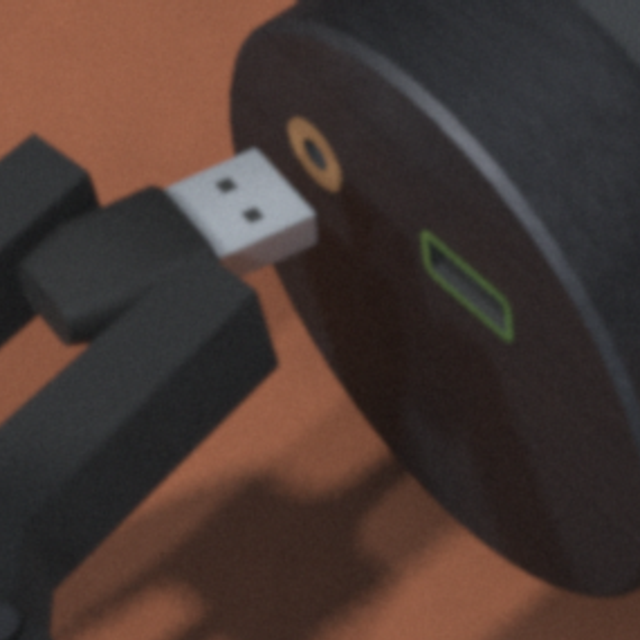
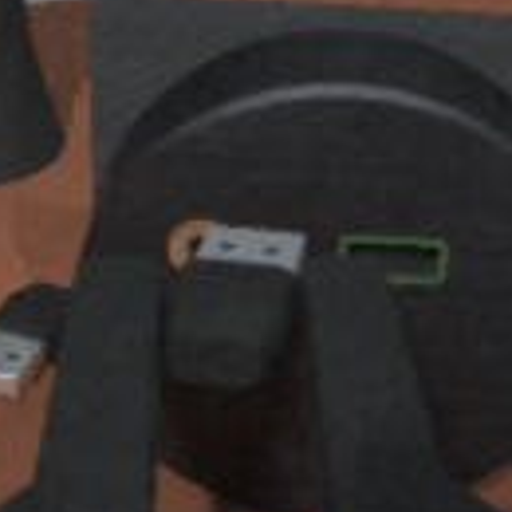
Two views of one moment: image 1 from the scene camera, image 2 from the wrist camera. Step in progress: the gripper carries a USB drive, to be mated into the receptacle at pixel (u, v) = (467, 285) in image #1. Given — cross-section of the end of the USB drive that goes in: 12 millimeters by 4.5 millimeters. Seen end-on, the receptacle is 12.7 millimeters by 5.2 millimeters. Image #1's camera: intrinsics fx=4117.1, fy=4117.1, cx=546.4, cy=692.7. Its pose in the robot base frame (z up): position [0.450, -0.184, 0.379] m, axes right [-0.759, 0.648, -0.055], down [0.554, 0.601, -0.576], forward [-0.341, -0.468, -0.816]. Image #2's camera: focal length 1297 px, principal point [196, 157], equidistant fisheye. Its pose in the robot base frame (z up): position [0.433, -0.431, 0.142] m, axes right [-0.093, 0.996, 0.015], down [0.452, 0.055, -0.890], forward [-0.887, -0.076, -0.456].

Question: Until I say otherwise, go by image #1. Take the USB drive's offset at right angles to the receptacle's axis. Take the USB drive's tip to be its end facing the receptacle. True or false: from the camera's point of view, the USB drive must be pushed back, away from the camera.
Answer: False
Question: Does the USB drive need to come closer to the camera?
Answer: Yes.
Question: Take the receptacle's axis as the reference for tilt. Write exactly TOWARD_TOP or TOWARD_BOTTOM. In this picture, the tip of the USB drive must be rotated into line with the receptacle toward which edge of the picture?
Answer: TOWARD_TOP
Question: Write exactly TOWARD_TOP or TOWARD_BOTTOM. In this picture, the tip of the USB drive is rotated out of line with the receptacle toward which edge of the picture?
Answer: TOWARD_BOTTOM
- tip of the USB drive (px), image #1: [286, 195]
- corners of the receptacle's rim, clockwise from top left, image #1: [426, 236], [504, 303], [507, 335], [430, 268]
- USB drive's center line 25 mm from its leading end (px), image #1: [79, 288]
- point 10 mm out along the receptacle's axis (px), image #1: [393, 335]
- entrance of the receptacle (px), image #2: [392, 260]
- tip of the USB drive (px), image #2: [256, 245]
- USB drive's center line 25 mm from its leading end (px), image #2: [219, 342]
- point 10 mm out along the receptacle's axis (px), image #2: [395, 301]
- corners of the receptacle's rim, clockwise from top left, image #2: [346, 241], [441, 246], [437, 279], [344, 274]
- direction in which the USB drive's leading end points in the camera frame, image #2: [0.20, -0.36, 0.91]
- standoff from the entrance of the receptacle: 0.9 cm
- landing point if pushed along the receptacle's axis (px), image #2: [260, 210]
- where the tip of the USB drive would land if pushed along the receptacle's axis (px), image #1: [353, 151]
